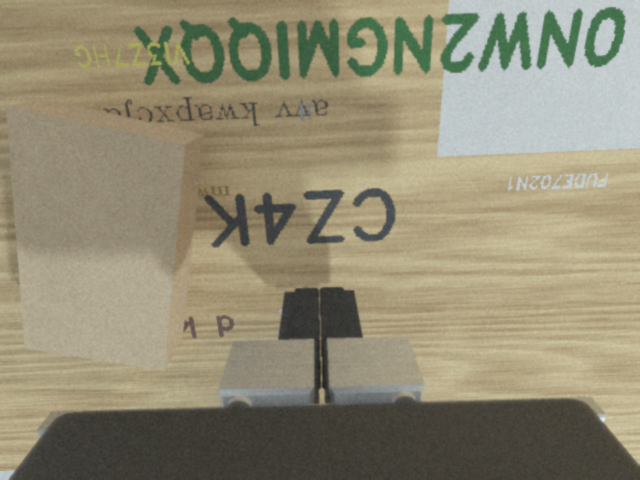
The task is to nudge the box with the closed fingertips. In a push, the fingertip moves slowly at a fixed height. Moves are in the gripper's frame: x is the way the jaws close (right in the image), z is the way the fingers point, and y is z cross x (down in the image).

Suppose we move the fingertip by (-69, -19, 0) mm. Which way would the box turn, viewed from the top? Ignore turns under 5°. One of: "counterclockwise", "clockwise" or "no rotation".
clockwise

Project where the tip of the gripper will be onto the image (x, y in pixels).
(112, 268)

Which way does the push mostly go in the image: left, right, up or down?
left

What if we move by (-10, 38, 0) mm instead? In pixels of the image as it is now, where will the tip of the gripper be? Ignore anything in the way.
(297, 393)
